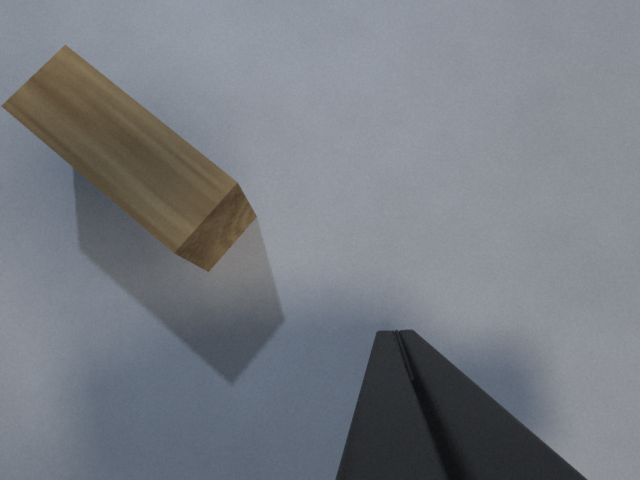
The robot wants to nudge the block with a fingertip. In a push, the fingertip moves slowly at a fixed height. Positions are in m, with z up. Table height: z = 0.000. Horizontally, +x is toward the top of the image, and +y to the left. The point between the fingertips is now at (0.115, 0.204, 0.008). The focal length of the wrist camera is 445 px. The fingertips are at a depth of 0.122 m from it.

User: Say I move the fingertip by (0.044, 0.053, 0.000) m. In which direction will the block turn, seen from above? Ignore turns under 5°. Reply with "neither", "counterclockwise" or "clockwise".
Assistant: counterclockwise

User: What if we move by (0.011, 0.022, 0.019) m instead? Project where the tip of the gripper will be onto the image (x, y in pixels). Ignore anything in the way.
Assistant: (314, 294)
